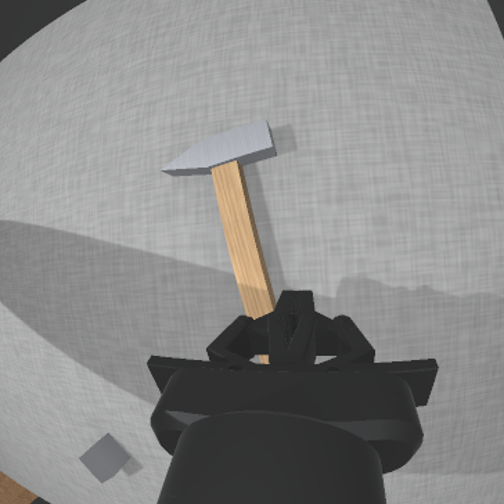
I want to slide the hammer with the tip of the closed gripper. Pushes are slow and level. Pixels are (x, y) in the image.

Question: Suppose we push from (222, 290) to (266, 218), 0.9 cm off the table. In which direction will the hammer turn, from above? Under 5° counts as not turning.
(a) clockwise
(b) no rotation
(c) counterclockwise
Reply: c
